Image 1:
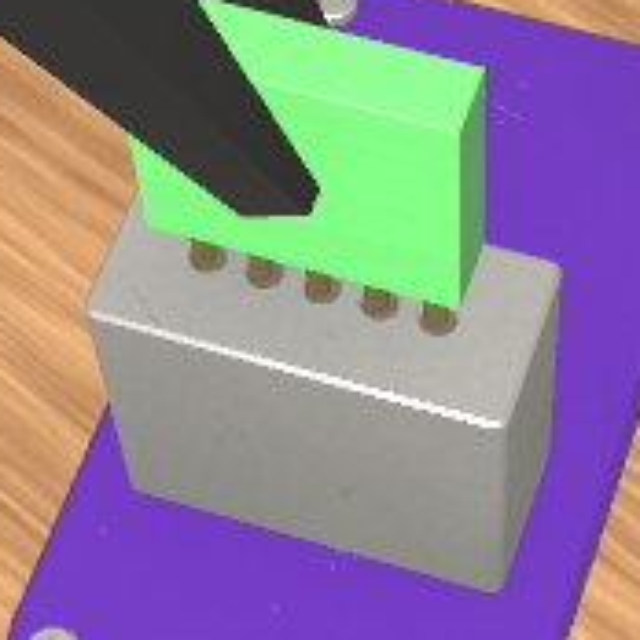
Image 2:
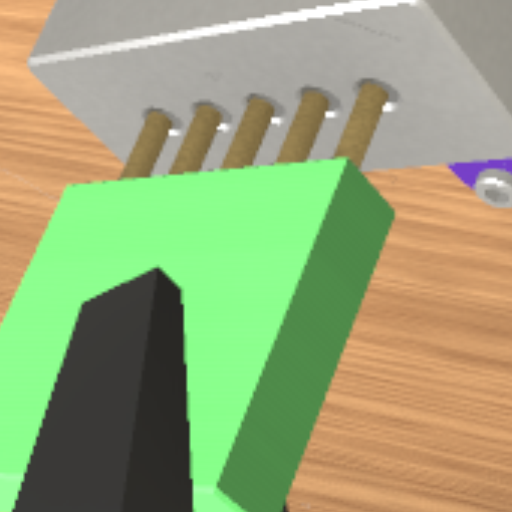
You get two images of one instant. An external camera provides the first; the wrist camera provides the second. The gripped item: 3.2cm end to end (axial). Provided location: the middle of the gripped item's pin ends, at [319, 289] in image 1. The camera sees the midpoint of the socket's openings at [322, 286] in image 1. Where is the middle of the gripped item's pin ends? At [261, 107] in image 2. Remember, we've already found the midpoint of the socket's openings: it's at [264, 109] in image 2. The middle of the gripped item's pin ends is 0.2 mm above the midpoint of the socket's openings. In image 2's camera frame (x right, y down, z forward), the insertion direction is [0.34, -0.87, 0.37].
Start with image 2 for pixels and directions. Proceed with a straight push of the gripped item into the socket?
Yes. It's lined up and straight, so guide it straight in.
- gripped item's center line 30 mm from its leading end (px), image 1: [297, 72]
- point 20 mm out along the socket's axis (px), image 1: [308, 149]
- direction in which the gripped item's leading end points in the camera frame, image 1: [0.02, 0.46, 0.89]
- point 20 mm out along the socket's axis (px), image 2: [163, 344]
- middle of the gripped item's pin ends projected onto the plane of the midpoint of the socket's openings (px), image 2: [262, 105]
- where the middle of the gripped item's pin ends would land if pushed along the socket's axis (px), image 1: [319, 290]
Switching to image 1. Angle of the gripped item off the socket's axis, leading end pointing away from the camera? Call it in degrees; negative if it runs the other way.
0
